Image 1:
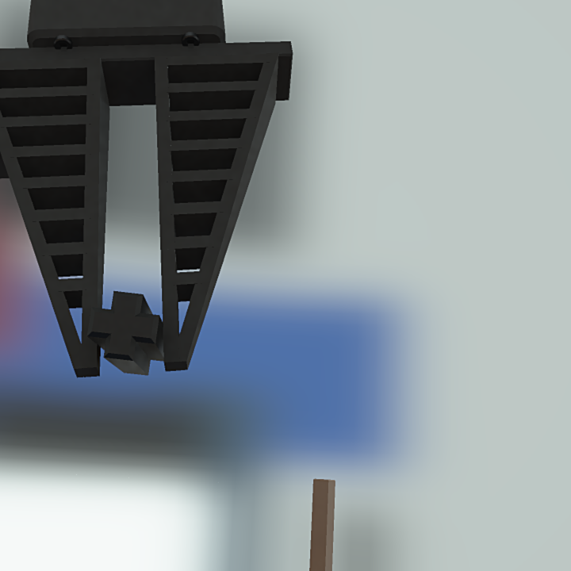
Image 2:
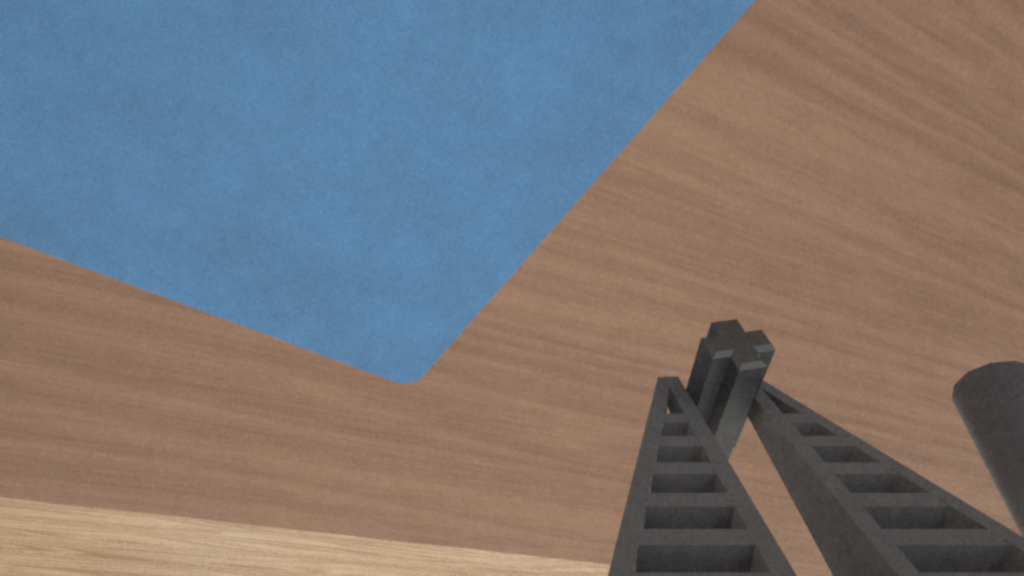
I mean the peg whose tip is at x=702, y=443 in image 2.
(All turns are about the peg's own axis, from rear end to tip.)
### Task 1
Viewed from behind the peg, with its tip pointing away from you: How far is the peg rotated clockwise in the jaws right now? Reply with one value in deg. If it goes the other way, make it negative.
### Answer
-10
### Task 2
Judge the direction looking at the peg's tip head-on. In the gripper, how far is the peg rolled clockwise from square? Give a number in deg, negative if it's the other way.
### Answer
10
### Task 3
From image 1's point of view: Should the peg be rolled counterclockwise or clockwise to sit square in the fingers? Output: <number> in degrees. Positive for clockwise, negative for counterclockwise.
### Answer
-10
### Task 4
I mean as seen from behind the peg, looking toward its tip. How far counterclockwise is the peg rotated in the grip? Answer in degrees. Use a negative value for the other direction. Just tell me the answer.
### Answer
10
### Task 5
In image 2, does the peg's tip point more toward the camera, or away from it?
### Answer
Away
